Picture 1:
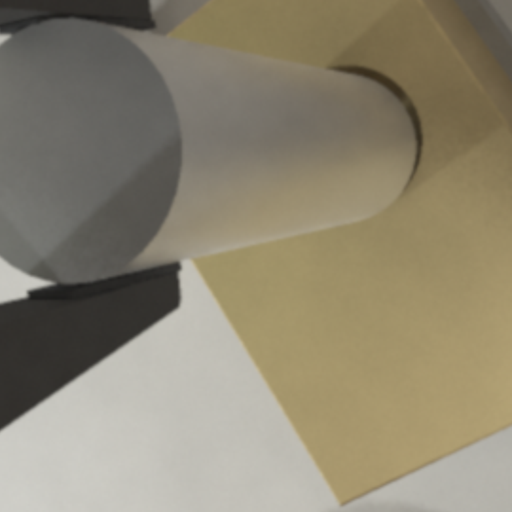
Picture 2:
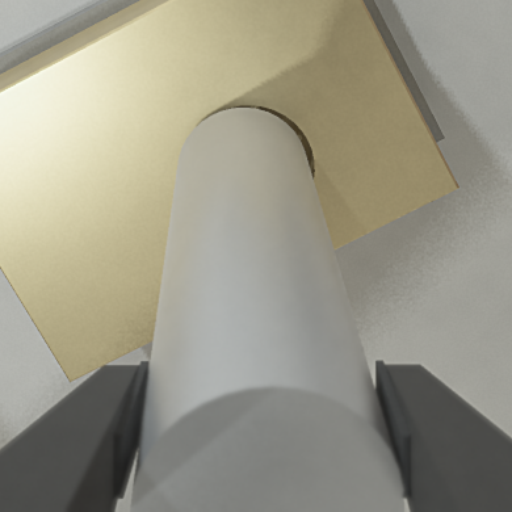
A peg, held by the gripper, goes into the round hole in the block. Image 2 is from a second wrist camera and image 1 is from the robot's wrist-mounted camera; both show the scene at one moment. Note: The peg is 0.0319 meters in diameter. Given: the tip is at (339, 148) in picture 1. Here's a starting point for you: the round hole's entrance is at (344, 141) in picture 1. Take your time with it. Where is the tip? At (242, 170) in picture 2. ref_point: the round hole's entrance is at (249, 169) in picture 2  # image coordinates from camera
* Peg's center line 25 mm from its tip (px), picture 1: (302, 149)
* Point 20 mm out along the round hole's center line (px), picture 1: (316, 145)
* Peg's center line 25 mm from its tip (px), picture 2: (245, 209)
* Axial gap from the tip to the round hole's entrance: 2.6 mm
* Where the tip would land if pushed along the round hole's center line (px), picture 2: (242, 167)
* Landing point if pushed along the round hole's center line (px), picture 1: (343, 148)

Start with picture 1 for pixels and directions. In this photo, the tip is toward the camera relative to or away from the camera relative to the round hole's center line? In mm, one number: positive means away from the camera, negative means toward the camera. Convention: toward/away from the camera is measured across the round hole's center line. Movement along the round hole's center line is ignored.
0.6

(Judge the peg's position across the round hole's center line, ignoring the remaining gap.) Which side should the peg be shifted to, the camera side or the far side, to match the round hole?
The camera side, 0.6 mm.

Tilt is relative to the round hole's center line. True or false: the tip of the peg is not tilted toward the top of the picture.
True

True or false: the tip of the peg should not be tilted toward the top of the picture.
False

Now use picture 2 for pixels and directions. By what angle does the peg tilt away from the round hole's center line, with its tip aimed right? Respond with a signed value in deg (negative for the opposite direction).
-3

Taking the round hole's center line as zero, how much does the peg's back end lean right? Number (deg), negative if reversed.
3
